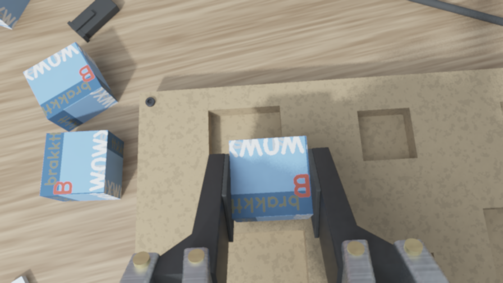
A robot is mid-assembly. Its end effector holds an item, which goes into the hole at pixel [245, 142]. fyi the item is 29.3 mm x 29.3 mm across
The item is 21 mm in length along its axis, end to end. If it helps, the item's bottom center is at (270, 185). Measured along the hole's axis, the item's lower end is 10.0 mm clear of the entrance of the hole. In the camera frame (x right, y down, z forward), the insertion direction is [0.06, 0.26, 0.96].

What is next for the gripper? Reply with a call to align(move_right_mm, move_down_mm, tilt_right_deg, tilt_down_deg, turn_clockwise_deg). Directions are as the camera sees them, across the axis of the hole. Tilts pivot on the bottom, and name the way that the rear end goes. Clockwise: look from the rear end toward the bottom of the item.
align(-11.1, -21.5, 0, 0, 0)
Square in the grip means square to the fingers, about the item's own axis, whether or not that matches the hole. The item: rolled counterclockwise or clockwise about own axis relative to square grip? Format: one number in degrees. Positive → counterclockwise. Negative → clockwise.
0
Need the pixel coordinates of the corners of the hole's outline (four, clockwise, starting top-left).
(207, 110), (279, 105), (285, 176), (209, 181)
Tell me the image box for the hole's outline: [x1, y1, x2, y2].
[207, 105, 285, 181]
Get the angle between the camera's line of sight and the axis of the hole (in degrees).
16 degrees
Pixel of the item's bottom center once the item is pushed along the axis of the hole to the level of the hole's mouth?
(270, 188)
